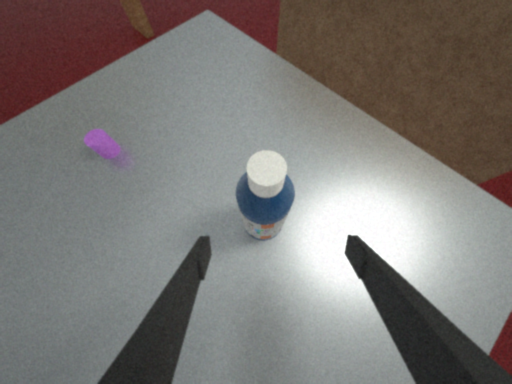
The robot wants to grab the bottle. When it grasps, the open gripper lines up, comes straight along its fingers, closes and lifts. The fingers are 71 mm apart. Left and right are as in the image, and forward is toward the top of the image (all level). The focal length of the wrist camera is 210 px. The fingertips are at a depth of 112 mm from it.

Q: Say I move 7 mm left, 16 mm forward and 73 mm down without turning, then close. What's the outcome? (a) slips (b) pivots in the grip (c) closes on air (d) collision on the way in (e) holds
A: c

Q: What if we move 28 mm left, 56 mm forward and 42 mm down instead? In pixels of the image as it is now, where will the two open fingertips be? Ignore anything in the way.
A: (193, 182) and (280, 181)

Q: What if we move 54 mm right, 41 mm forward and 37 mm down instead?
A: (296, 197) and (389, 196)
